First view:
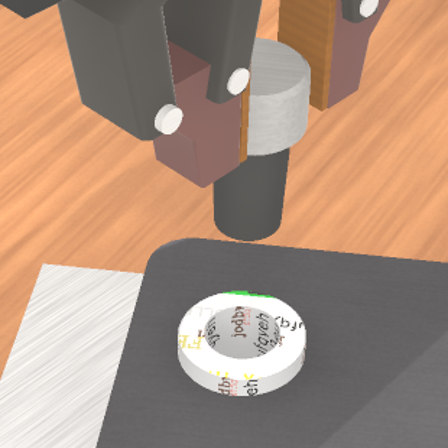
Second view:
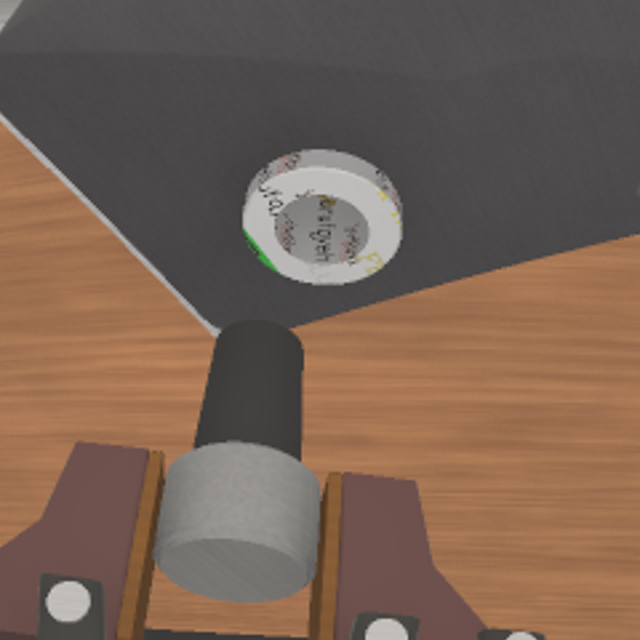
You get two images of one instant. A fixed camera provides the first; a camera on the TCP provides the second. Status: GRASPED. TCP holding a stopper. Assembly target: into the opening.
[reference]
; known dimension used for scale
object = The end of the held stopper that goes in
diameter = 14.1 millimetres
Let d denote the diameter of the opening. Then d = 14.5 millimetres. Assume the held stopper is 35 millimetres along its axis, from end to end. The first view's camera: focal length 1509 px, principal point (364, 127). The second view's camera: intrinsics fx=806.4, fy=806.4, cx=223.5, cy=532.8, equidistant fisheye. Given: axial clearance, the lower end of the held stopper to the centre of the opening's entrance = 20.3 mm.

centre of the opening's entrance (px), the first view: (242, 332)
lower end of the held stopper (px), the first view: (247, 218)
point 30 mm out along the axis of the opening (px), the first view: (247, 208)
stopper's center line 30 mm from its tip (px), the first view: (253, 89)
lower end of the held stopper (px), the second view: (259, 349)
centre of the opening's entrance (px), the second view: (321, 231)
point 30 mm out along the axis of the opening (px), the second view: (307, 385)
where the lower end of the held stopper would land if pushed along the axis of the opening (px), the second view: (272, 252)
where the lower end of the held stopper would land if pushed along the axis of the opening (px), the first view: (244, 299)

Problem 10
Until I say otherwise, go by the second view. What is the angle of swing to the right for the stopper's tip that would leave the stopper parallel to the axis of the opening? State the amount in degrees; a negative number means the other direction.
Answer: +1

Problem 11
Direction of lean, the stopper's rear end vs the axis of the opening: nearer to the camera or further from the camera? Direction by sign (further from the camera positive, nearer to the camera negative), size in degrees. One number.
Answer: -1

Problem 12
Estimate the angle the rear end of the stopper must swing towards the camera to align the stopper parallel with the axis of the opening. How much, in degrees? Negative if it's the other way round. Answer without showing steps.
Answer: -1

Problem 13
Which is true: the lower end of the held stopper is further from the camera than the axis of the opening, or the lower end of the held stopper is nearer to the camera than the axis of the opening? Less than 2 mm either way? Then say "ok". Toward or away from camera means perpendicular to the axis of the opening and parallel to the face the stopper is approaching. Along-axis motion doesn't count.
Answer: further
